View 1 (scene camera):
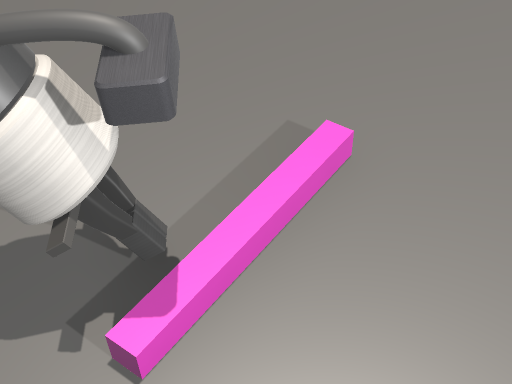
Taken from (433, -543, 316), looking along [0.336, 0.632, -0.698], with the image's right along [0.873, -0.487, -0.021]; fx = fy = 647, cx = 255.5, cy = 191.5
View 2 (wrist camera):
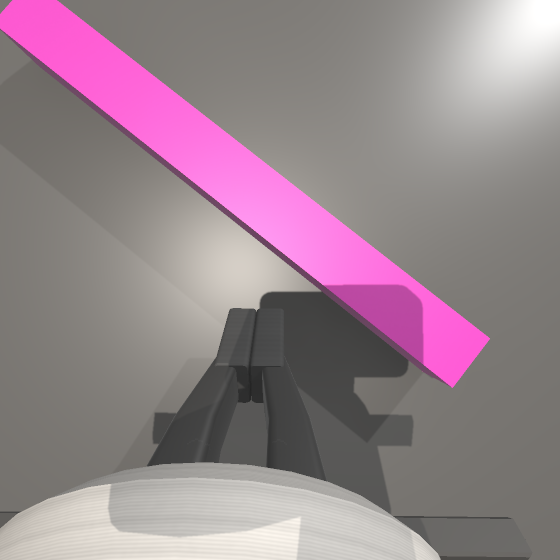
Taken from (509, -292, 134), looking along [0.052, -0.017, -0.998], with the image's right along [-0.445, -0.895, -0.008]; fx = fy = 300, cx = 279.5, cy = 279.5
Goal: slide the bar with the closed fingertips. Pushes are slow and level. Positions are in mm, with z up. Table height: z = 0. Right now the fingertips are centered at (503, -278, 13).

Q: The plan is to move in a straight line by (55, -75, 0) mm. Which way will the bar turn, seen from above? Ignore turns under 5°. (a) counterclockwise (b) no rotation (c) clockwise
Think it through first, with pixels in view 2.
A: The push goes from (257, 325) to (362, 124).
In view 2, it goes mostly up.
The center of mass is at (236, 185).
The push's line passes right of the center of mass.
Pushing up, right of the center of mass, turns it counterclockwise.
Answer: a
